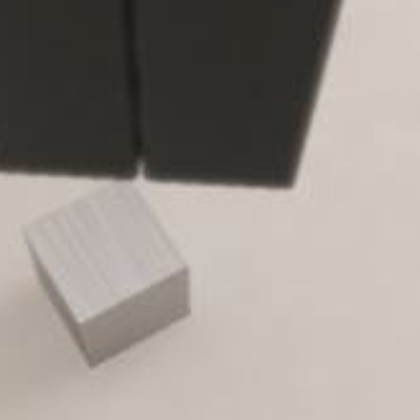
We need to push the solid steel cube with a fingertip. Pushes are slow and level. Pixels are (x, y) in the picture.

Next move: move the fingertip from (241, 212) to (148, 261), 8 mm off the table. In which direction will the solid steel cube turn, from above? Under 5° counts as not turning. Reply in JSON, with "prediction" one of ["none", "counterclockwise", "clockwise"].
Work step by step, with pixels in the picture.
In the picture, it goes mostly left.
The center of mass is at (109, 272). Projected to the push's height, it's at (110, 282).
The push's line passes through the center of mass.
Pushing left, through the center of mass, slides it with almost no turn.
Answer: {"prediction": "none"}
